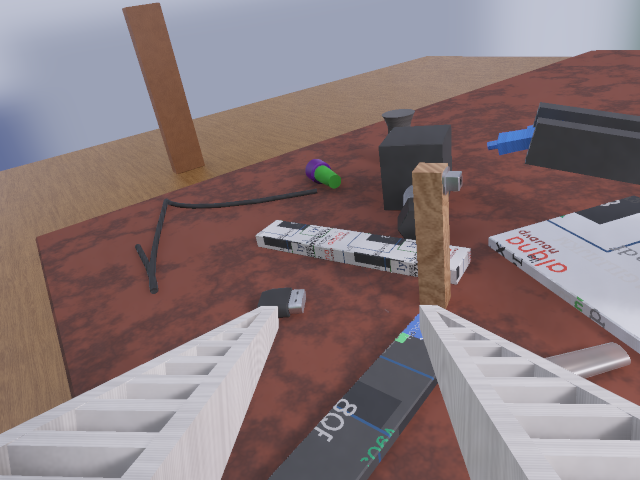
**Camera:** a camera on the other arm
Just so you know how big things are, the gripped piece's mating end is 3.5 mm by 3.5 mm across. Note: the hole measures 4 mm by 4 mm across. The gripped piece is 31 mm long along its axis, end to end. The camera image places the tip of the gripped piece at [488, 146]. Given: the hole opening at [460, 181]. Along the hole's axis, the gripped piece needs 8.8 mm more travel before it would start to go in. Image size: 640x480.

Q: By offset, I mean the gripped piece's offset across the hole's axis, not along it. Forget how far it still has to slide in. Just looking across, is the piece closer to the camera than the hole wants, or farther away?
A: farther away
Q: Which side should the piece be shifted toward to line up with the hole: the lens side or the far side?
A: the lens side
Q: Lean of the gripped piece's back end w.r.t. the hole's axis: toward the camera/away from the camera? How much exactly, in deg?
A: Hard to tell from this view: probably between 12° toward and 18° away. I'd look again from closer, or from another side.
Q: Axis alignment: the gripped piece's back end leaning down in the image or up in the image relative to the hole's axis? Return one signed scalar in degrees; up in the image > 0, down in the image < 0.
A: 11
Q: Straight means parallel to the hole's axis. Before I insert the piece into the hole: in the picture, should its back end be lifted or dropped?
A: Dropped
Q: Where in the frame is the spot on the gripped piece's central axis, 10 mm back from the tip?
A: [511, 141]
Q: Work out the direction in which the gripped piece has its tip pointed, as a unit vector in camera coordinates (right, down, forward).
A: [-0.85, 0.09, 0.52]
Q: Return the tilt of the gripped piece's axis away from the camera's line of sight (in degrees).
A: 80
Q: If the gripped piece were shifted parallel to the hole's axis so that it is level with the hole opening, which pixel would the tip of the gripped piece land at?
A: [468, 146]
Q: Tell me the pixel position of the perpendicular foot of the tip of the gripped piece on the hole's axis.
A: [481, 181]
